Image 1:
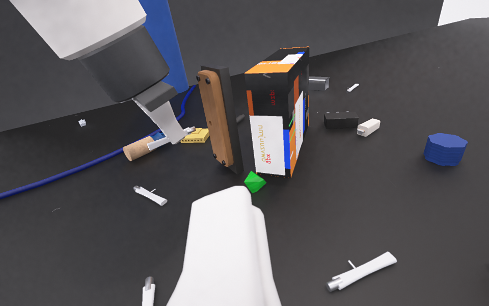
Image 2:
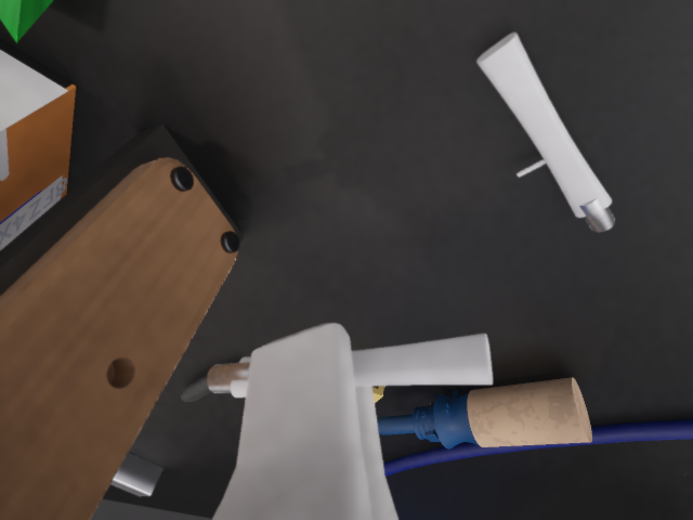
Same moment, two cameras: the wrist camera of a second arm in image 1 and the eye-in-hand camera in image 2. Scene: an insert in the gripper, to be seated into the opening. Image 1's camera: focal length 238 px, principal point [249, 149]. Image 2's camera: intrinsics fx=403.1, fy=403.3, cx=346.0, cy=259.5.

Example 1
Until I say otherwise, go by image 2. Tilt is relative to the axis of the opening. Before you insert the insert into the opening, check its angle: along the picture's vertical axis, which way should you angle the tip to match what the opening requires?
Up
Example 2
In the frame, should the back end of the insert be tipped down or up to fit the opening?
down
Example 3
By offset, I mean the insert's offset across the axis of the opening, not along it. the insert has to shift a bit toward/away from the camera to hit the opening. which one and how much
toward, 7.5 mm
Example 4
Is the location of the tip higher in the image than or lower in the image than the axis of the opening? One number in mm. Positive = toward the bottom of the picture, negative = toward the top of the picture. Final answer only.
+1.5
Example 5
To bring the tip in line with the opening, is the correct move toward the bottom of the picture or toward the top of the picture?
up
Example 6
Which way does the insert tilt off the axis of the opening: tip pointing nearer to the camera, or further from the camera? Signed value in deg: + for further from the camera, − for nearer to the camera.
-1
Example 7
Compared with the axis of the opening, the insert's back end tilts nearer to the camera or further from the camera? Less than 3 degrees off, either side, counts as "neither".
neither
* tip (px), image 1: [194, 128]
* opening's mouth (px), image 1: [210, 123]
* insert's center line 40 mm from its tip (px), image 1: [152, 145]
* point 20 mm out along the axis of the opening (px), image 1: [190, 130]
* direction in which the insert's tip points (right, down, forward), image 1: [0.81, -0.40, 0.44]
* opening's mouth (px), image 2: [121, 372]
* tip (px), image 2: [216, 378]
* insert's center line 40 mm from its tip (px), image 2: [463, 359]
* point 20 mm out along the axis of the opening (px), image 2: [215, 368]
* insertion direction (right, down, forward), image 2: [-0.90, 0.14, 0.41]
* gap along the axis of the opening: 13.3 mm
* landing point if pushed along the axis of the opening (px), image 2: [159, 380]
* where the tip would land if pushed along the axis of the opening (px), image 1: [207, 124]
